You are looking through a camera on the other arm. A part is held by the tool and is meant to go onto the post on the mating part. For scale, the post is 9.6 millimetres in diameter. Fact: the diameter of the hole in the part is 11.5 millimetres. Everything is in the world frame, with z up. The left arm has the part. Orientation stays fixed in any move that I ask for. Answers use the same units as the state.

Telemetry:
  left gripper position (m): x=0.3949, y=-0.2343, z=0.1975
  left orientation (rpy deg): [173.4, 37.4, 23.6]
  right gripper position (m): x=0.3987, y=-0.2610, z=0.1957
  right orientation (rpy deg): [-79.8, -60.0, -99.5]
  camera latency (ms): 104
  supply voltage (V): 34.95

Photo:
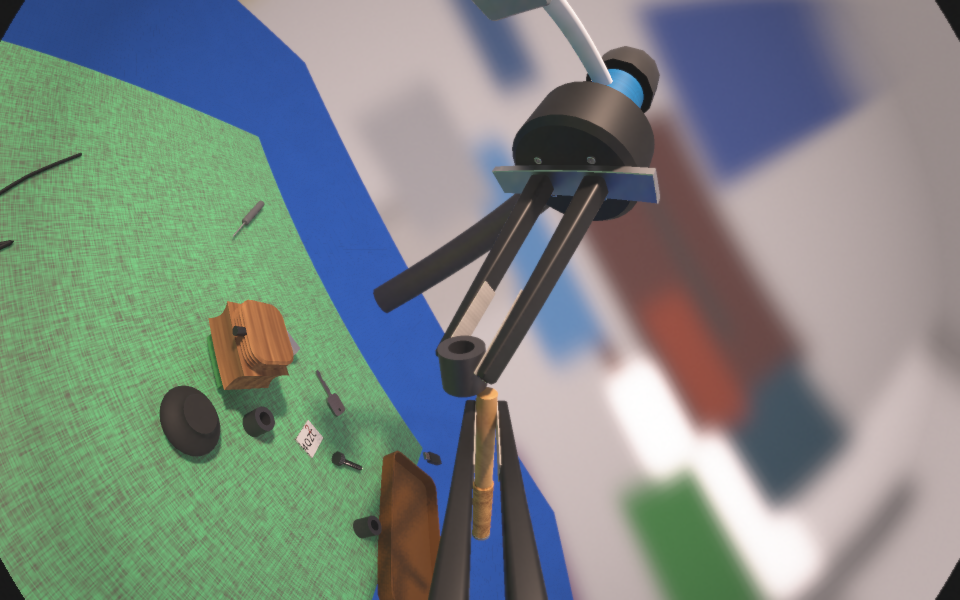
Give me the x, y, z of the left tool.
x=0.3949, y=-0.2343, z=0.1975
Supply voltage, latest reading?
34.95 V
